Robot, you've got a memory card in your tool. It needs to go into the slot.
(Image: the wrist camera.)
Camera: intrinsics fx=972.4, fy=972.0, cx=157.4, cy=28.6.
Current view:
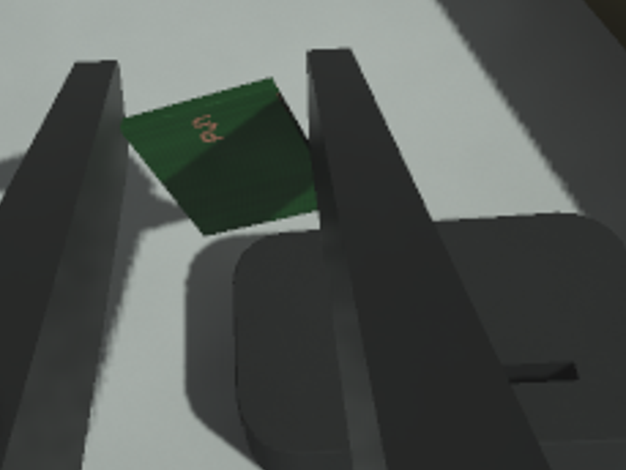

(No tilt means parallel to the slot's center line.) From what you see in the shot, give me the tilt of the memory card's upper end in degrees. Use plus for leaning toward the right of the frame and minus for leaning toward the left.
-15°
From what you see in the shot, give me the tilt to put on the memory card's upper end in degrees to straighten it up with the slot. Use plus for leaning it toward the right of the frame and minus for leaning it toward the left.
15°
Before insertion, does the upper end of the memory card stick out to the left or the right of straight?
left
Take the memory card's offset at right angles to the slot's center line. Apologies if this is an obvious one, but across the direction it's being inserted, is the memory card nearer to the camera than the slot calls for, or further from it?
further
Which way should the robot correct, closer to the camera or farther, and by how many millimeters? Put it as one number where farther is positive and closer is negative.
-15 mm
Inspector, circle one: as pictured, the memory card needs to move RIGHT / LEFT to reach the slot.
Right
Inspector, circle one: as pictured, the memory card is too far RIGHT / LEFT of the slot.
Left
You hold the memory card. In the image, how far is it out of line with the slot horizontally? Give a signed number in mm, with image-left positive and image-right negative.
+35 mm
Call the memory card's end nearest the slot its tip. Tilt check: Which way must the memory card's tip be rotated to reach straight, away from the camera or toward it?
The tip must be rotated 2° toward the camera.
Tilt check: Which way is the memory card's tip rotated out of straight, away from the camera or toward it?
The tip is rotated 2° away from the camera.
